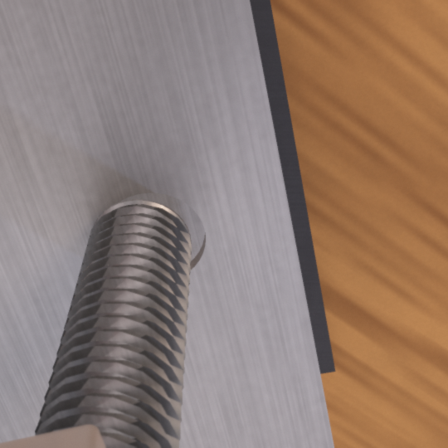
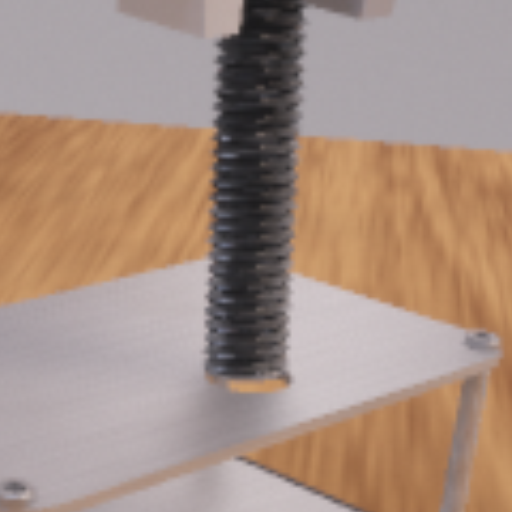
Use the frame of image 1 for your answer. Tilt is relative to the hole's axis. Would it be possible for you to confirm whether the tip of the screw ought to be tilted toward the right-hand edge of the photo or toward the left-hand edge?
It ought to be tilted toward the left-hand edge.
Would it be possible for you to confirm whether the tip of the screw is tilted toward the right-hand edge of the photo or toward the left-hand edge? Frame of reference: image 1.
It is tilted toward the right-hand edge.
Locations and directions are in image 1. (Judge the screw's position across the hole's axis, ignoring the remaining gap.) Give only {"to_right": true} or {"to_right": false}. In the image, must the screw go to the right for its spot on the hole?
{"to_right": true}
